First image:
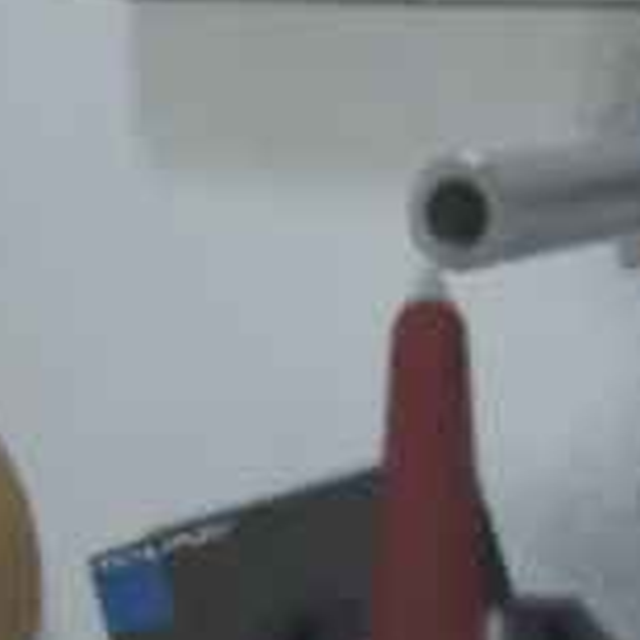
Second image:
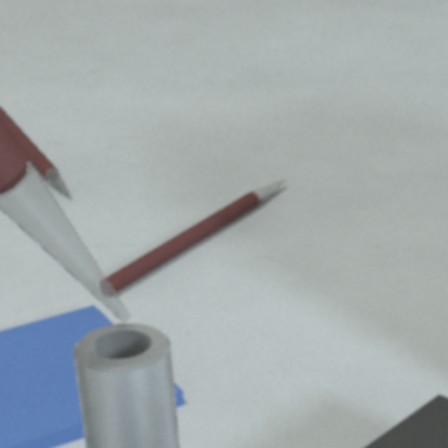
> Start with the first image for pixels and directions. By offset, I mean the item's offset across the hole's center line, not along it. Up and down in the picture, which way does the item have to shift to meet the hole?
Up
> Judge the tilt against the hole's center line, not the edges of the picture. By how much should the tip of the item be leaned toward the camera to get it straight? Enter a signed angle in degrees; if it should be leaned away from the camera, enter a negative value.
27.2°
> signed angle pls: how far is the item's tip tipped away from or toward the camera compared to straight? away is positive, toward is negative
+27.2°
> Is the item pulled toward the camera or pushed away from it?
pushed
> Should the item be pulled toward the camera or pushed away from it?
pulled
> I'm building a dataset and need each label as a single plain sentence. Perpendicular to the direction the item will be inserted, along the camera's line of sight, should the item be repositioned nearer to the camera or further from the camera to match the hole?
It should be repositioned nearer to the camera.
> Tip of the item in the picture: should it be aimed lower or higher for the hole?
lower
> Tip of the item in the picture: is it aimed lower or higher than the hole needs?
higher
